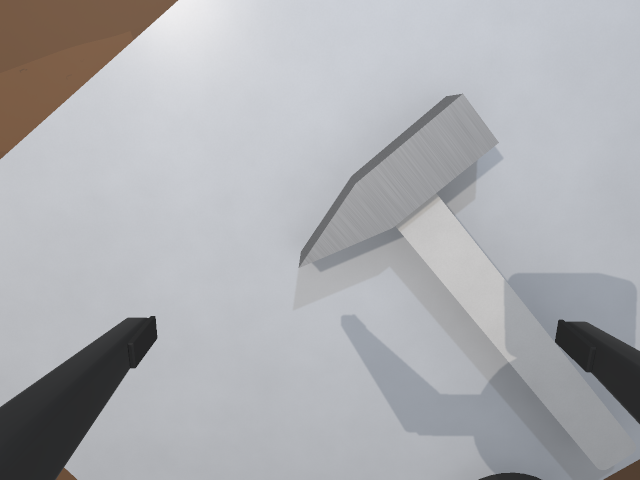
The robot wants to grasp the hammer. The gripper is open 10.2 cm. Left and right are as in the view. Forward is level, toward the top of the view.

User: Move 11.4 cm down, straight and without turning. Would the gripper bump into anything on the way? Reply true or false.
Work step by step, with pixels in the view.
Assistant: Path of the gripper's tip: (356, 328) to (338, 225)
Height above the table: 15.2 cm to 3.8 cm
Nothing is in the way.
Answer: false

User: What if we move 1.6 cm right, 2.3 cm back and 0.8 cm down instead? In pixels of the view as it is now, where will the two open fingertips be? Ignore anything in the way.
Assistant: (229, 387) and (587, 390)

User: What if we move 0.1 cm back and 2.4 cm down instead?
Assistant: (184, 293) and (515, 296)

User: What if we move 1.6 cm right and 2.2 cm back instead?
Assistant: (225, 400) and (605, 403)

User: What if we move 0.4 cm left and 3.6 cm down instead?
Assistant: (183, 278) and (490, 281)

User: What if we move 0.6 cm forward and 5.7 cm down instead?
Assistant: (208, 244) and (481, 247)

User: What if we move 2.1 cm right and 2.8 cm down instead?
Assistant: (252, 287) and (576, 290)
